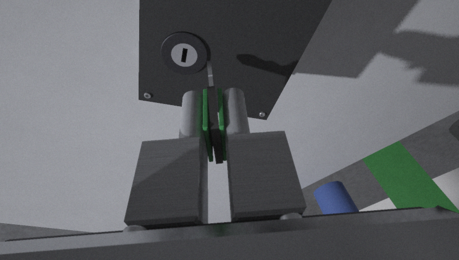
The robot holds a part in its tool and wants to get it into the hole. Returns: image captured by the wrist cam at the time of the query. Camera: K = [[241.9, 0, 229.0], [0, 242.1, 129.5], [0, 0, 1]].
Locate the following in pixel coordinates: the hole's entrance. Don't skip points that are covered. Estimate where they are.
(184,55)
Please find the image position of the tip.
(209,62)
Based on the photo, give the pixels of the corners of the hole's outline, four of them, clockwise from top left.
(183,47), (187,48), (185,62), (180,61)
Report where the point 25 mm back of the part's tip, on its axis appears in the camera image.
(212,99)
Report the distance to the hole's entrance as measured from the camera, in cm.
14.0 cm
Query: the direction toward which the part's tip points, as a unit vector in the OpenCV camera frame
[-0.12, -0.83, 0.55]
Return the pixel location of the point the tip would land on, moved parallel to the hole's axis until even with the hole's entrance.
(208,51)
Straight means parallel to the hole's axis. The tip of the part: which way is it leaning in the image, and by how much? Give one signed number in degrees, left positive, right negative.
4°
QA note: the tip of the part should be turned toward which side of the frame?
Right
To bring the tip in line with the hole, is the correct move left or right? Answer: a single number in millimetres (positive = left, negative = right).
13.1
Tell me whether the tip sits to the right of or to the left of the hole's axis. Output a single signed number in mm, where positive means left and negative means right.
-13.1
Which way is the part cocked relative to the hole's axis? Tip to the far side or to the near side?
near side
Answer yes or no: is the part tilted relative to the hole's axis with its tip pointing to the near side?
yes
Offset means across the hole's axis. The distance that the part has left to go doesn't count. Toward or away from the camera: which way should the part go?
Away from the camera
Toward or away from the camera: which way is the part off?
Toward the camera
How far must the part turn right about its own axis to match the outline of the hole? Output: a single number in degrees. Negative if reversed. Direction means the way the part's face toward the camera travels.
18
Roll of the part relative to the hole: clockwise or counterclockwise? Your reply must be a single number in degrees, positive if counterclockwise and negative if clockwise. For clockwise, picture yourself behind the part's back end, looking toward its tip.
18
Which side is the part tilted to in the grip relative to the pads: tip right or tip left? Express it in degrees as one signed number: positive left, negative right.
3
